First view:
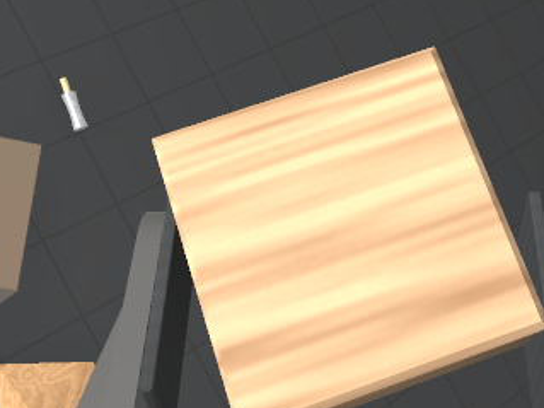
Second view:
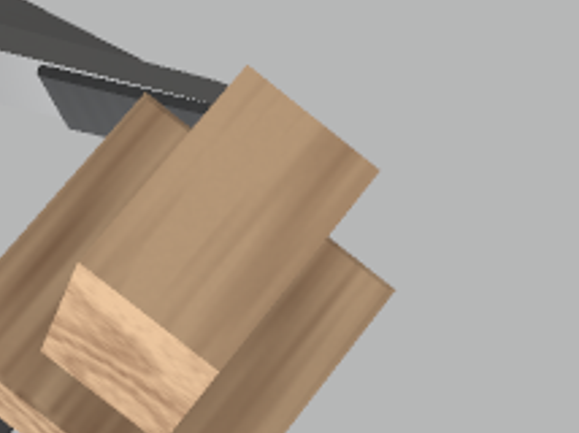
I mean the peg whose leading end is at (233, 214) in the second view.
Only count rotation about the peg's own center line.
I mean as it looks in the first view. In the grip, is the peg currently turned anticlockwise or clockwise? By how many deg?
Anticlockwise, 19 degrees
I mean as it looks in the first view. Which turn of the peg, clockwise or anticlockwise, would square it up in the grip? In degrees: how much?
Clockwise, 19 degrees
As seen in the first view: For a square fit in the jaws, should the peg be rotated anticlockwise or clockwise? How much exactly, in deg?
Clockwise, 19 degrees
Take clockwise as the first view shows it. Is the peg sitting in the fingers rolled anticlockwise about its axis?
Yes
